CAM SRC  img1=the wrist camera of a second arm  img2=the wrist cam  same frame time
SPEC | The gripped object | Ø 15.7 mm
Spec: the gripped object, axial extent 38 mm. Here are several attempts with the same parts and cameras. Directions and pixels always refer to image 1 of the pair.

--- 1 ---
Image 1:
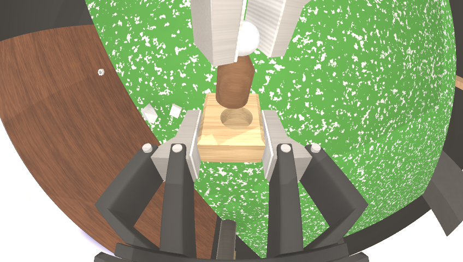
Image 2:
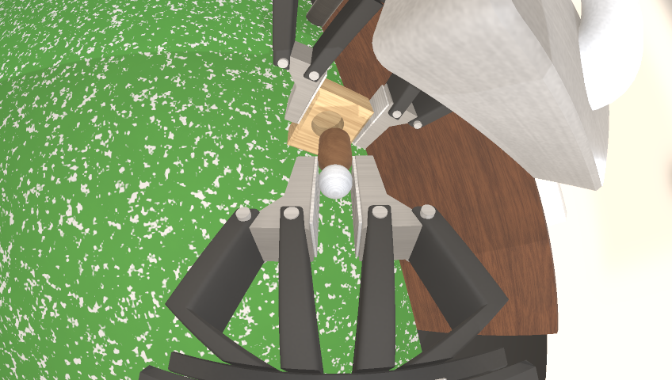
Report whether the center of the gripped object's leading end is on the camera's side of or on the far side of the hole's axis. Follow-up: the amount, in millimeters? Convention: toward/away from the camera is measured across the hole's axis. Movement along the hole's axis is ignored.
1 mm to the camera's side
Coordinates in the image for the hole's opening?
x=236, y=117
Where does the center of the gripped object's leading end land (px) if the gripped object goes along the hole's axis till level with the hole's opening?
x=231, y=118

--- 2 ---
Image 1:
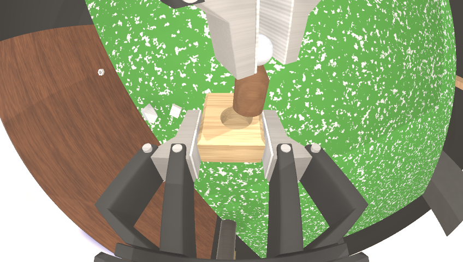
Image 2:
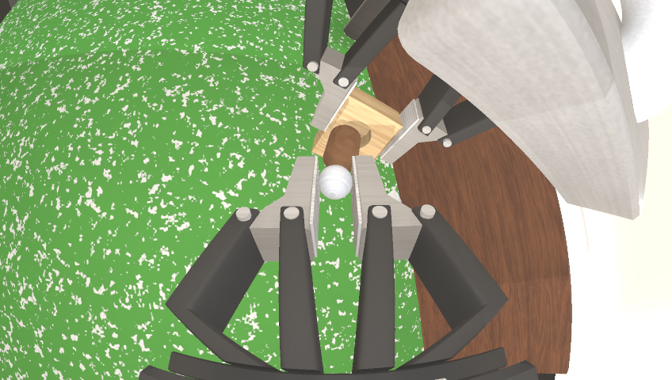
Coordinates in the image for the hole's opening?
x=236, y=117
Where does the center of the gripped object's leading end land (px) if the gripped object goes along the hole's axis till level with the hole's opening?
x=246, y=117

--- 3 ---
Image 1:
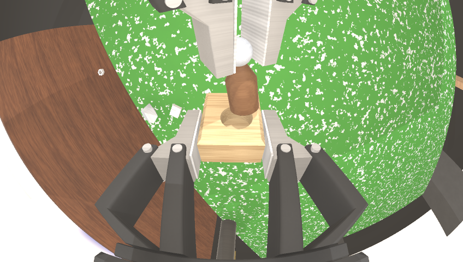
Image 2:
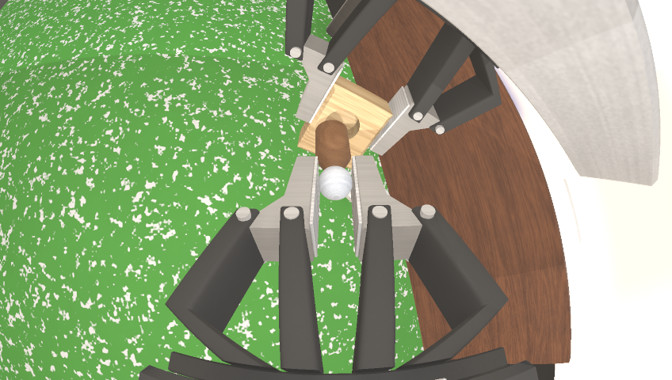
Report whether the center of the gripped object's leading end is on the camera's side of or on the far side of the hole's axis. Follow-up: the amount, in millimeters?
4 mm to the far side
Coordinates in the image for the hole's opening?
x=236, y=117
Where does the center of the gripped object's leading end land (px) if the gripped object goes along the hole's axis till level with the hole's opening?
x=244, y=112

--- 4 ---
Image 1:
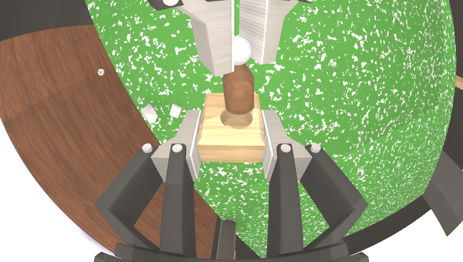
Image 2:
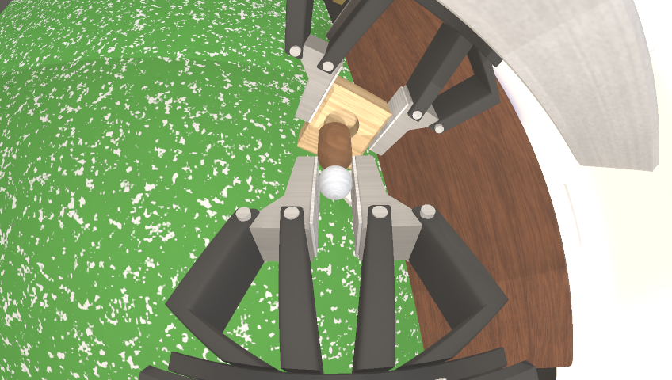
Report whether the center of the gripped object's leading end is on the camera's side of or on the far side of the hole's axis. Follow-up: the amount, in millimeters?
4 mm to the far side
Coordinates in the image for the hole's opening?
x=236, y=117
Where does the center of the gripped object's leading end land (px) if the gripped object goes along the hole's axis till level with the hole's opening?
x=239, y=111

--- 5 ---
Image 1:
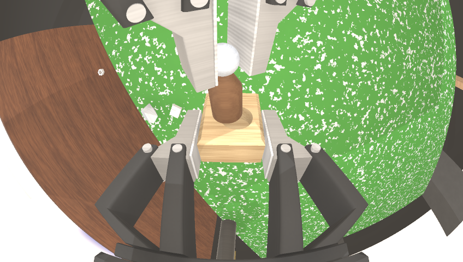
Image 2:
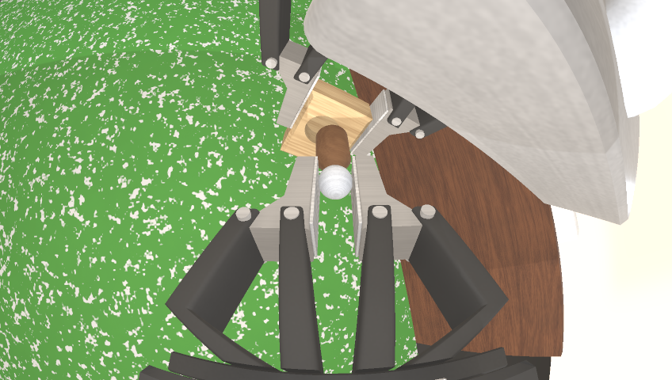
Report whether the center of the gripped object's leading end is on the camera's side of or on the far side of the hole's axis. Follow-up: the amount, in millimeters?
1 mm to the camera's side
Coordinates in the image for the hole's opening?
x=236, y=117
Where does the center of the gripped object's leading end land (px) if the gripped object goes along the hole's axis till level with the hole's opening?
x=227, y=118
